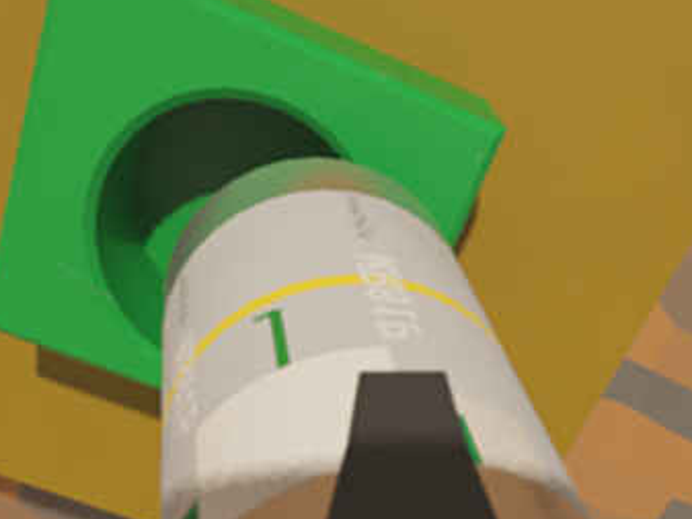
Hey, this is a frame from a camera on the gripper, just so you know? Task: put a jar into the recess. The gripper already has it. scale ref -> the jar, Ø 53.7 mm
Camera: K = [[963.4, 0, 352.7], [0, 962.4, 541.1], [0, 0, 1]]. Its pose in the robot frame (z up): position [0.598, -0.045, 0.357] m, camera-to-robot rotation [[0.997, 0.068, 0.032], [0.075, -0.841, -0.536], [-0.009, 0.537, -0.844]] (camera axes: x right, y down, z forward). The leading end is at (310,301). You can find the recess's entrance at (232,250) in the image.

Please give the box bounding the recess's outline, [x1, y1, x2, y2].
[93, 99, 371, 380]

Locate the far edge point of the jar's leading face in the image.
(275,411)

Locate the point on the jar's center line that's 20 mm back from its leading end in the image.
(323,354)

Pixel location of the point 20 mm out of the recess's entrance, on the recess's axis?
(220,281)

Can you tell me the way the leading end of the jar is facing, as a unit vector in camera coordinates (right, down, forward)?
[-0.14, -0.65, 0.75]

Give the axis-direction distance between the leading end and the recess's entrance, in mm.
17

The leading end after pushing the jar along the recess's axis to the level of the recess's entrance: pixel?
(314,273)

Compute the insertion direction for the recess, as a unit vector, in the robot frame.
[0.00, 0.00, -1.00]

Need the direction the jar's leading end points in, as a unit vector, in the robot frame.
[-0.16, 0.13, -0.98]

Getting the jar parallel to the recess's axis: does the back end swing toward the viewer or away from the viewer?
Toward

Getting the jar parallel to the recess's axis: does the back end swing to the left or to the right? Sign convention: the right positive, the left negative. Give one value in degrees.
-11

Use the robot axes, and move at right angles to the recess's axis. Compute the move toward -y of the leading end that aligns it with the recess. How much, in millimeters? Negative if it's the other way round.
-3

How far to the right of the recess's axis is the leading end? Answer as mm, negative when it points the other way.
17

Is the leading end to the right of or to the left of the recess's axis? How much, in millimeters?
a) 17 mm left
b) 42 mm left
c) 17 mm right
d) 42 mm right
c

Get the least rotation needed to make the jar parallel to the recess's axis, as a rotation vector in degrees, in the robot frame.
[-8, -9, 0]

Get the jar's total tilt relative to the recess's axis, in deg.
12
